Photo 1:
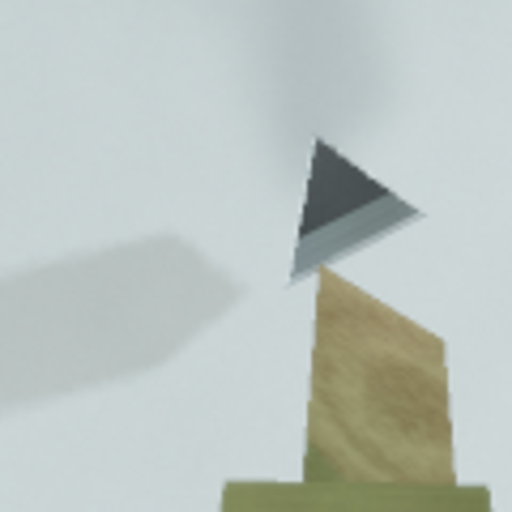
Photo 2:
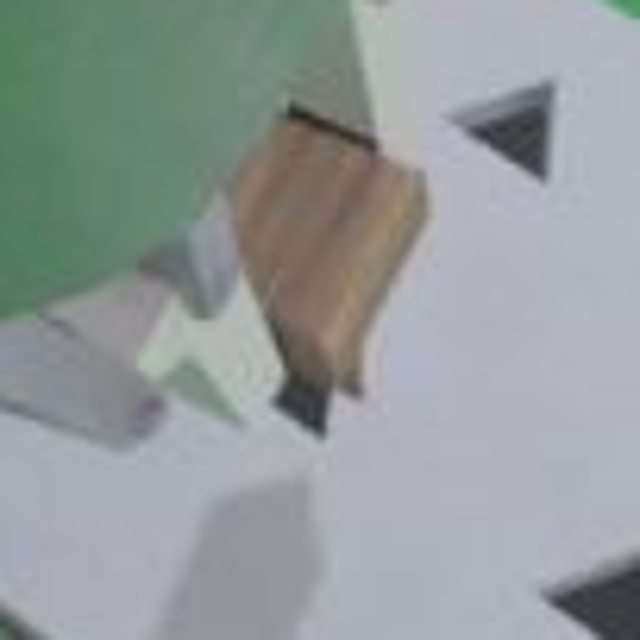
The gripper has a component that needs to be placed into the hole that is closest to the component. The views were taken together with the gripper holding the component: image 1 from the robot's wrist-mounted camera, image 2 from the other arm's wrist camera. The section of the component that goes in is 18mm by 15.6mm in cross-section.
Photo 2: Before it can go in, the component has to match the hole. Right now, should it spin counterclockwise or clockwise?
clockwise

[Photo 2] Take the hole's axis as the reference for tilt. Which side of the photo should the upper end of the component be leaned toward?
The right.

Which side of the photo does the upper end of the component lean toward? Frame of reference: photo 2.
The left.

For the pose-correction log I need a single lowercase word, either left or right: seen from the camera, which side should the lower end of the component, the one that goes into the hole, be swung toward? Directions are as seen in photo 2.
left

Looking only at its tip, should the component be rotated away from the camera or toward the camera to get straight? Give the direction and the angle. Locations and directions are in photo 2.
Toward the camera, 11°

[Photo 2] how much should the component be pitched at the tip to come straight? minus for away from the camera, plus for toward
+11°

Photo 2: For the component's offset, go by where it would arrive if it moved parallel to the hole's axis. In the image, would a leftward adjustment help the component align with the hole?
Yes

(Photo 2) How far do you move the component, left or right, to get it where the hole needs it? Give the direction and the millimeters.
4.2 mm left

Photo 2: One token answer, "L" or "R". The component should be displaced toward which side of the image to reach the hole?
L

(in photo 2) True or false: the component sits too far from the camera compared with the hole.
False

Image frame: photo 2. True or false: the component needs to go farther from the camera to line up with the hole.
True

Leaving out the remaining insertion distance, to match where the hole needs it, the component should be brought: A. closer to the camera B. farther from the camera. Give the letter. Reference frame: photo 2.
B
